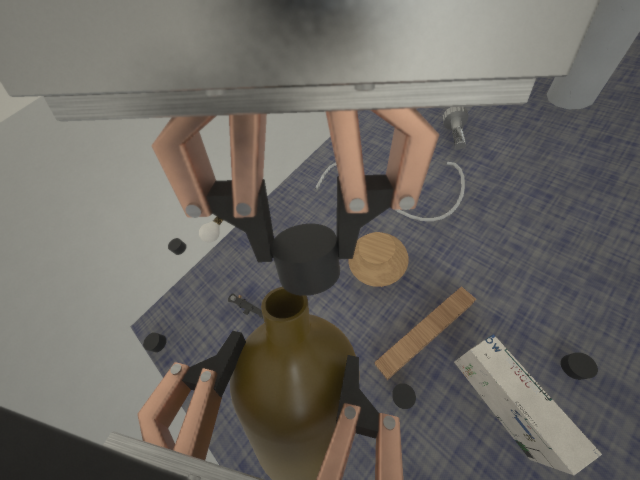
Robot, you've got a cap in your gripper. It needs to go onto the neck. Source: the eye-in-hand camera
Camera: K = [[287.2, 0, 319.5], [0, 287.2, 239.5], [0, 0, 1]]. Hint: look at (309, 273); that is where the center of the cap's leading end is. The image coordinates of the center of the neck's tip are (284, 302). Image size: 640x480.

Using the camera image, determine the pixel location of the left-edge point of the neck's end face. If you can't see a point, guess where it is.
(261, 305)
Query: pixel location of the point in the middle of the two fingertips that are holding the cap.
(305, 251)
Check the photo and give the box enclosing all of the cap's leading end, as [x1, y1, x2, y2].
[279, 254, 340, 296]
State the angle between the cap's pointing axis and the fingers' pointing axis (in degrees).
5.8°
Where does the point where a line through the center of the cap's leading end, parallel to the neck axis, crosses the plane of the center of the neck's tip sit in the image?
(311, 296)
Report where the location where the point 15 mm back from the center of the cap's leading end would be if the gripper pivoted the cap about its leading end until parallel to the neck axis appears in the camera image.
(307, 243)
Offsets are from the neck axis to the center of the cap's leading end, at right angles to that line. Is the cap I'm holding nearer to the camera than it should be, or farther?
It's farther than it should be.
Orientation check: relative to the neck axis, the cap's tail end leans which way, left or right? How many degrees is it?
Left, 5.2°
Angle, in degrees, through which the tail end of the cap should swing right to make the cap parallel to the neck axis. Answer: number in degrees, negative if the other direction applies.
5.2
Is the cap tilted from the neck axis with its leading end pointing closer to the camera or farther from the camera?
Closer
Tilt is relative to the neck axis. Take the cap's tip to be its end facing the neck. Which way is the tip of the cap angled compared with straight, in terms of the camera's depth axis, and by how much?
Toward the camera, 2.5°
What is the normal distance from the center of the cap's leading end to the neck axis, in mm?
11.3 mm
